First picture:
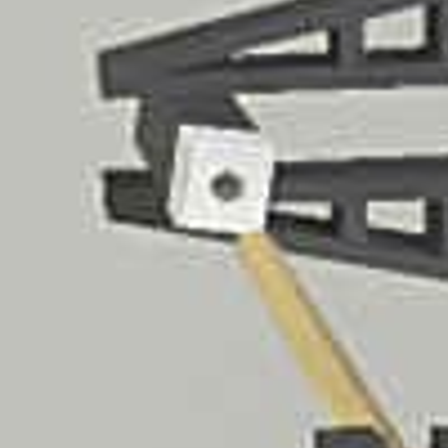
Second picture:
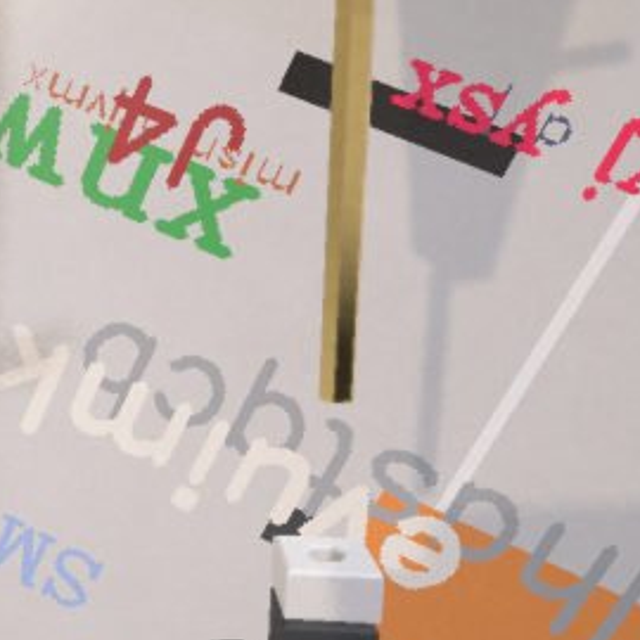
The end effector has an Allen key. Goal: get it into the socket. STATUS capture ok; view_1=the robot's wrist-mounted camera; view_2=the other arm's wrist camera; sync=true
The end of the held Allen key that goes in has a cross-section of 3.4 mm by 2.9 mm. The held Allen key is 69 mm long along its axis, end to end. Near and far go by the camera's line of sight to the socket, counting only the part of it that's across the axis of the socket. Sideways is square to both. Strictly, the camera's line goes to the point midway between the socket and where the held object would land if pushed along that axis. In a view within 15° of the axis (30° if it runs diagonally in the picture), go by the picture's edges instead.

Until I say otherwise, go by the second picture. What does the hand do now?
Twist the Allen key 7.2 deg clockwise, as seen from its back end. Move the Allen key 1.1 mm toward the viewer. Then guide it straight in.
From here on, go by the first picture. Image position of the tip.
(253, 246)
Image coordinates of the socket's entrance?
(226, 189)
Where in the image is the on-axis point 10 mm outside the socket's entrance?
(250, 227)
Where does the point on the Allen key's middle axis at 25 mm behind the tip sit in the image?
(339, 387)
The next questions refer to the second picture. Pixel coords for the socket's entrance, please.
(325, 553)
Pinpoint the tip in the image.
(336, 400)
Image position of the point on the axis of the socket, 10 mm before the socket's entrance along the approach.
(331, 457)
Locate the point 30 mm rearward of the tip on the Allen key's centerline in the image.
(352, 70)
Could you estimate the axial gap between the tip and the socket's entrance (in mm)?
15.5 mm
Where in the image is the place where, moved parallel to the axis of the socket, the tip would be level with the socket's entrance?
(327, 548)
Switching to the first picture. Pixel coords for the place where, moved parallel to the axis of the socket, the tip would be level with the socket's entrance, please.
(215, 184)
